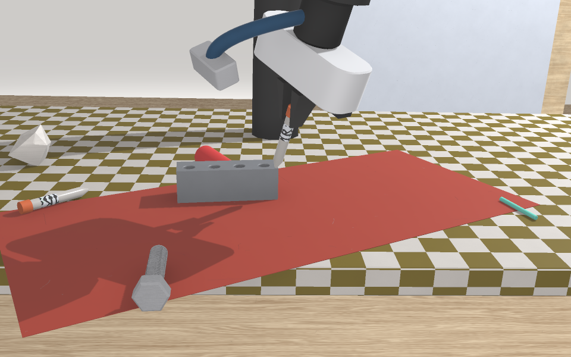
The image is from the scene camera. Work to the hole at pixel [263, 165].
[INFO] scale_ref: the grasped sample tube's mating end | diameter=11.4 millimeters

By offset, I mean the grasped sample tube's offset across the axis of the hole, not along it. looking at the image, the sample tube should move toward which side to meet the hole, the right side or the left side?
the left side
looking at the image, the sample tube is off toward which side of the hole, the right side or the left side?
the right side
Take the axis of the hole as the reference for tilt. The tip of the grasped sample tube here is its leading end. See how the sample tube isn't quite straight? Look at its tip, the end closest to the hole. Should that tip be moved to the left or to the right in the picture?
Right
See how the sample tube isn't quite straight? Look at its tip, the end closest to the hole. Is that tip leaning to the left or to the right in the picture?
Left
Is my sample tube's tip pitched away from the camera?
Yes.
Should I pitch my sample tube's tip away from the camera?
No.
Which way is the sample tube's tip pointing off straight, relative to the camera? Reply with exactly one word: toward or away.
away
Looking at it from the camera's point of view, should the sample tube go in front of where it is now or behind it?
behind
